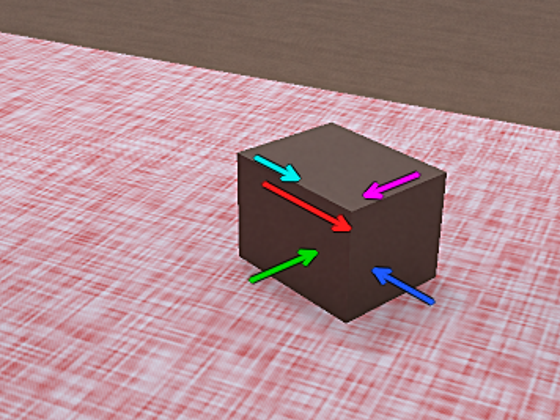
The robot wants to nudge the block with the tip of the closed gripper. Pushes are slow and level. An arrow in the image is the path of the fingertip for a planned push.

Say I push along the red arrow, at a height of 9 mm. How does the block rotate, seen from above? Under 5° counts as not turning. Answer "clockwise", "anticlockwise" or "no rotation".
clockwise

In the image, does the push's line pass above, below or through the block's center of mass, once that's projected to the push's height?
Above it

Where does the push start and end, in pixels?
From (264, 184) to (348, 228)
